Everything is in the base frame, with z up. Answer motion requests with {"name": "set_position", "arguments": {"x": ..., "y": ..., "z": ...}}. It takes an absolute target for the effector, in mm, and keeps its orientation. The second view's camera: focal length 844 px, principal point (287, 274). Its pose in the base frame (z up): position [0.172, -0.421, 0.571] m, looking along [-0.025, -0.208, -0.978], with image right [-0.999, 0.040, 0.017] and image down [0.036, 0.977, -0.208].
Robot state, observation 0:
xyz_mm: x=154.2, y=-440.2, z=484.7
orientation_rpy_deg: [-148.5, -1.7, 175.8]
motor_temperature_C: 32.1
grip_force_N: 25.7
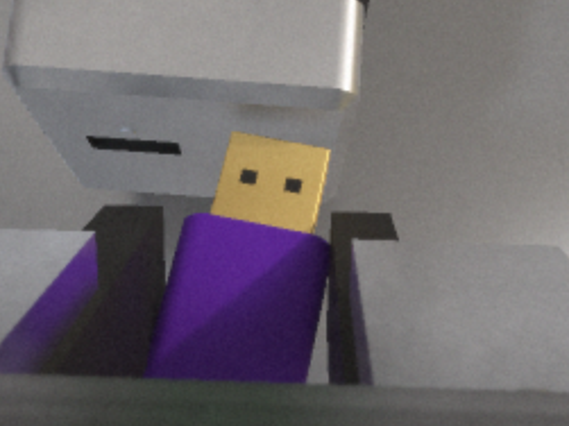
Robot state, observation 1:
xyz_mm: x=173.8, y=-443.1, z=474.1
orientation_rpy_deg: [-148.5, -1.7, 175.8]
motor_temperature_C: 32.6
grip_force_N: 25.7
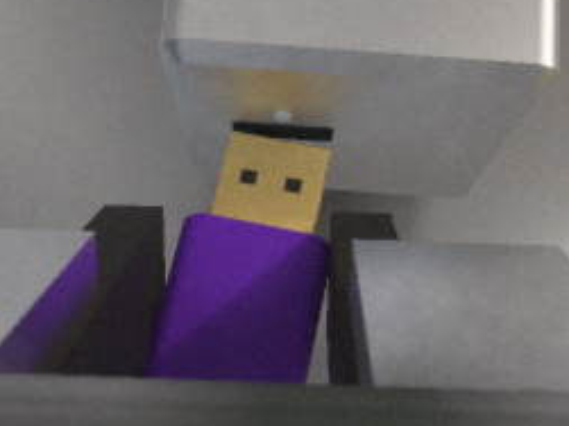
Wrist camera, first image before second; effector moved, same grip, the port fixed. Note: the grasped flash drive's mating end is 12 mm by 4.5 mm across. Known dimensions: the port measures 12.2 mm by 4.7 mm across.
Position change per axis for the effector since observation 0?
x=19.6, y=-2.9, z=-10.6
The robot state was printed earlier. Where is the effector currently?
x=173.8, y=-443.1, z=474.1
